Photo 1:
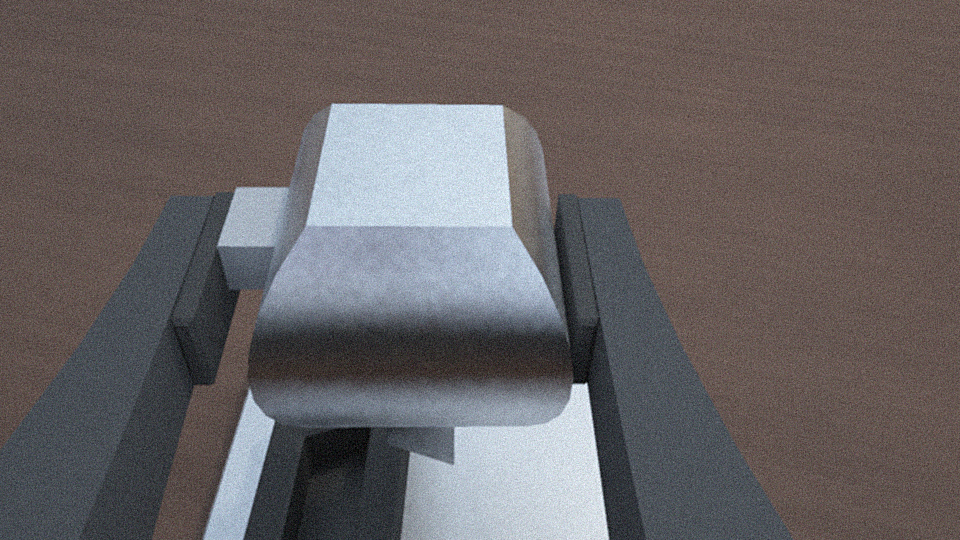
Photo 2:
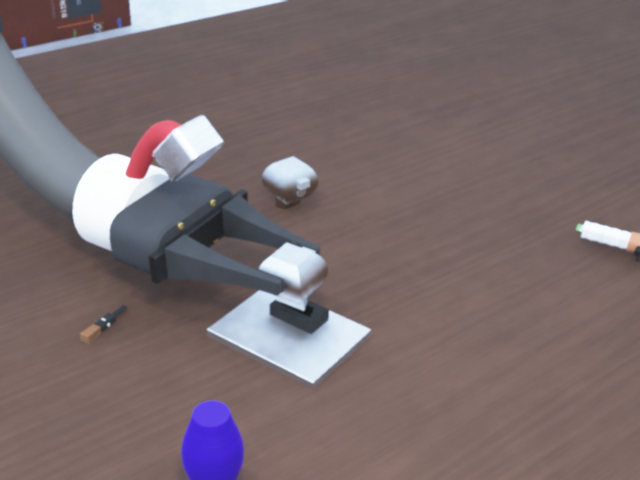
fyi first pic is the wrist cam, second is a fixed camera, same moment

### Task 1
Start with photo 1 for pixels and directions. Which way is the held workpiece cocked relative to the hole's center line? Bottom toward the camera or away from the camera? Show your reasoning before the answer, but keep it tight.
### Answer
If it were straight, the held workpiece would be seen about 39° from end-on
It's seen about 37° from end-on
Its top leans 39 - 37 = 2° toward the camera, so its bottom points away from the camera
Answer: Away

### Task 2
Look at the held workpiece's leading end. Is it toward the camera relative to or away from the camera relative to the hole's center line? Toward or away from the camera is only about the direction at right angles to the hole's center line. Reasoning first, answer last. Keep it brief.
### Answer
Photo 1: bottom at (423, 395), hole at (326, 486)
Photo 2: bottom at (293, 302), hole at (299, 306)
Let g be the gap along the axis, d the offset away from photo 1's camera, and s the offset to the right in photo 1
s ≈ 14.9 mm
In photo 1 it looks 7.6 mm out along the axis: 0.57 g + 0.82 d - 0.09 s = 7.6
In photo 2 it looks 2.4 mm out along the axis: 0.8 g - 0.21 d - 0.56 s = 2.4
Solving: g = 13.8 mm, d = 1.3 mm
Answer: Away

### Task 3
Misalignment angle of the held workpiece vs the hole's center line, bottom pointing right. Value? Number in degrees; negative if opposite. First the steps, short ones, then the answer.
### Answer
Bottom at (423, 395)
30 mm back along its center line: (416, 221)
If it were straight, that would be at (406, 216)
The difference has a component of 8.6 px right
At about 9.34 px/mm, that's 8.6 / 9.34 = 0.9 mm
Its top leans asin(0.9 / 30) = 2° that way, so its bottom points left
Answer: -2

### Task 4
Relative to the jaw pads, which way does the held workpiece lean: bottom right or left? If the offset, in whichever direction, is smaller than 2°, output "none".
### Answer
none

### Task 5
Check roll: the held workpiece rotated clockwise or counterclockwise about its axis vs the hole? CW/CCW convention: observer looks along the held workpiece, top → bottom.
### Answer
Counterclockwise

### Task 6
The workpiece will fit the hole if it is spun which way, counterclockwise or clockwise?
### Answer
clockwise
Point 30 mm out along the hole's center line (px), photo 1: (289, 340)
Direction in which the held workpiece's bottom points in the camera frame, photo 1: [-0.03, 0.73, 0.69]
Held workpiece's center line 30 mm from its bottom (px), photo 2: (292, 264)
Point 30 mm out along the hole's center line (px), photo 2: (300, 269)
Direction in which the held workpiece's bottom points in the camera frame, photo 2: [0.01, 0.83, 0.56]
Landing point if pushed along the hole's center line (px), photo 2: (292, 319)
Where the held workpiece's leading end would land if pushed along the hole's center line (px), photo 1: (429, 456)

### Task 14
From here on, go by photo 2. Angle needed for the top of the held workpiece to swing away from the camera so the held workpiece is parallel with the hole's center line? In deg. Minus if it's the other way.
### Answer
1
